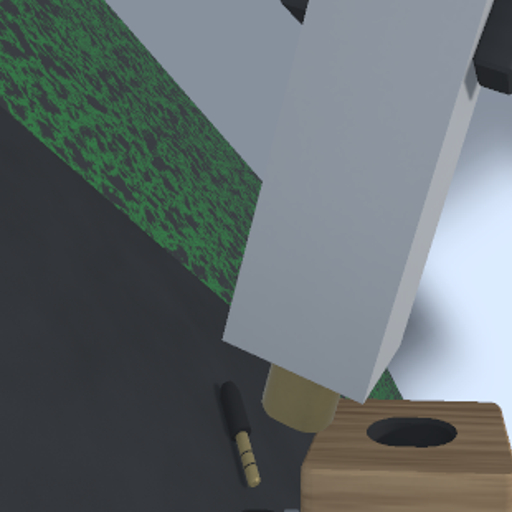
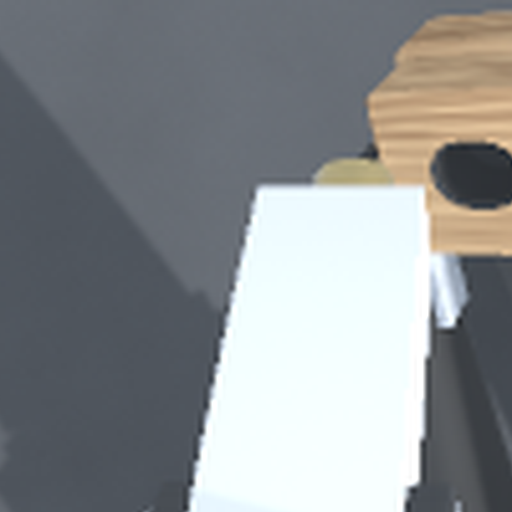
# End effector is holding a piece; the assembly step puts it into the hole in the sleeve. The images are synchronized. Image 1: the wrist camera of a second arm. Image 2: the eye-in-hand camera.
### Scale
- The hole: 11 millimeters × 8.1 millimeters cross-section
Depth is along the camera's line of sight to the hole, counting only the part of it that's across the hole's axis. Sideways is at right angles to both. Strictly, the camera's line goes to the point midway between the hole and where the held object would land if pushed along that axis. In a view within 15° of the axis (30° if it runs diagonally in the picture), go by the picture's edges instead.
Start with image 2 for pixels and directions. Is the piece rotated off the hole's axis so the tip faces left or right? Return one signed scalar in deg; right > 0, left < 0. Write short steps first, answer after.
Tip at [355, 181]
30 mm back along its center line: [329, 357]
If it were straight, that would be at [239, 312]
The difference has a component of 98.7 px right
At about 9.25 px/mm, that's 98.7 / 9.25 = 10.7 mm
Its tail end leans asin(10.7 / 30) = 21° that way, so its tip points left
So: -21
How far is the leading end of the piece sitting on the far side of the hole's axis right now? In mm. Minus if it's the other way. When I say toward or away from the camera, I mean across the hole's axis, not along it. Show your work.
Image 2: tip at [355, 181], hole at [476, 175]
Image 1: tip at [297, 410], hole at [411, 431]
Let g be the gap along the axis, d the offset away from image 2's camera, and s the offset to the right in image 2
s ≈ -11.2 mm
In image 2 it looks 9.6 mm out along the axis: 0.58 g + 0.82 d + 0.05 s = 9.6
In image 1 it looks 2.4 mm out along the axis: 0.92 g - 0.26 d - 0.29 s = 2.4
Solving: g = 2.2 mm, d = 10.9 mm
So: 10.9
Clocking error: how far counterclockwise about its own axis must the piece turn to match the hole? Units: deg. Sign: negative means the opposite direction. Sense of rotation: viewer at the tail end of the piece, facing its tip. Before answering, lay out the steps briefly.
Across its tip, its midline runs from [317, 181] to [392, 180]
Matched to the hole, that would run from [319, 187] to [391, 174]
So it's rolled about 12° clockwise
So: 12
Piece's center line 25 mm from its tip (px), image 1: [344, 243]
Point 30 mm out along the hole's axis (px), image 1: [414, 206]
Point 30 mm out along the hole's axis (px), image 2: [377, 311]
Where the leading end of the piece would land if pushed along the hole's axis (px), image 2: [362, 173]
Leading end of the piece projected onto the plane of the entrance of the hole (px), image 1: [296, 426]
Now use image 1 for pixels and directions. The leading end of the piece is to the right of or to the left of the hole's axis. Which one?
Left
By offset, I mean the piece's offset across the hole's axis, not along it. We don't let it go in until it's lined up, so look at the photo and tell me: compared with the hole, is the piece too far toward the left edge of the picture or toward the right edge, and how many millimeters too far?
Toward the left edge, 15.5 mm
